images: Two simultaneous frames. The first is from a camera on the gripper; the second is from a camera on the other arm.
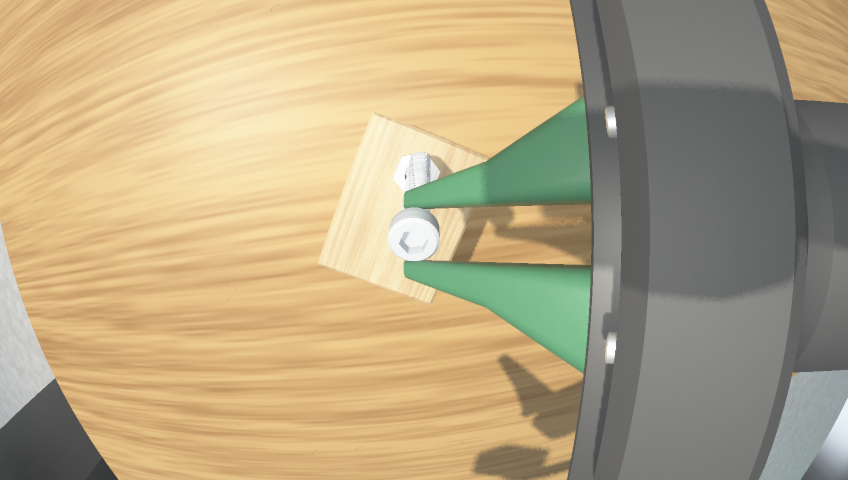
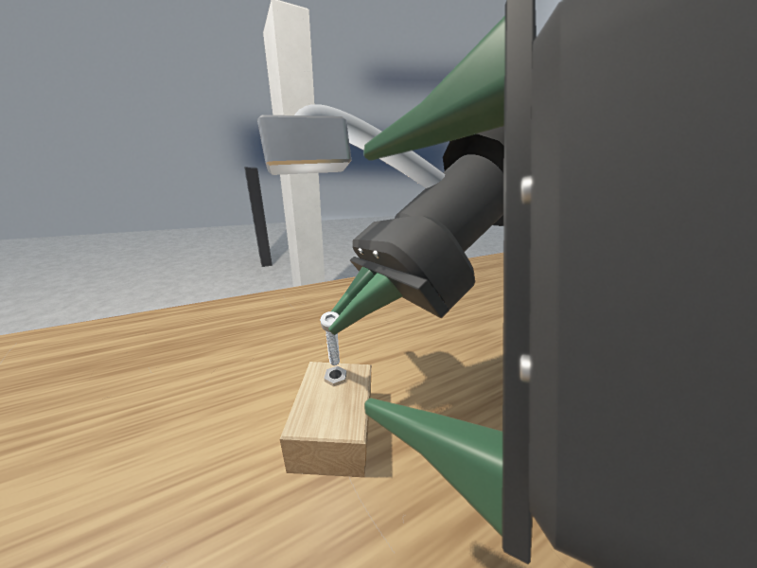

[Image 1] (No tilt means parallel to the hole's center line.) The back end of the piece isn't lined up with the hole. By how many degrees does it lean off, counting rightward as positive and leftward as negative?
-5°

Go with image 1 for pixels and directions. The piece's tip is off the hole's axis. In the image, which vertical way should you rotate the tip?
Down

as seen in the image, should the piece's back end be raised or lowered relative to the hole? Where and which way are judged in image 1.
it should be raised.

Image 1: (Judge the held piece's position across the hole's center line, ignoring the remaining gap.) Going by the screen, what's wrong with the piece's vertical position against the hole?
It's high
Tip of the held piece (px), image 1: (419,161)
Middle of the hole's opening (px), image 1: (416,174)
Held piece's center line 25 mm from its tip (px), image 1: (417,190)
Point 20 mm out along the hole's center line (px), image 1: (419,180)
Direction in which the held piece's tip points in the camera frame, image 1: [0.02, -0.54, 0.84]
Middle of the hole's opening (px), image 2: (335,374)
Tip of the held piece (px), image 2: (334,361)
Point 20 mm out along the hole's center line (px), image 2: (334,354)
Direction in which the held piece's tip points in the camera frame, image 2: [-0.06, 0.72, 0.69]
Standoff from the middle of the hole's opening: 7.8 mm
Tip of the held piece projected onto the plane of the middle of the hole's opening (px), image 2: (334,369)
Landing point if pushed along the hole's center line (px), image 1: (418,160)

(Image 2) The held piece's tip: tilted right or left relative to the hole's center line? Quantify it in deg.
2° right
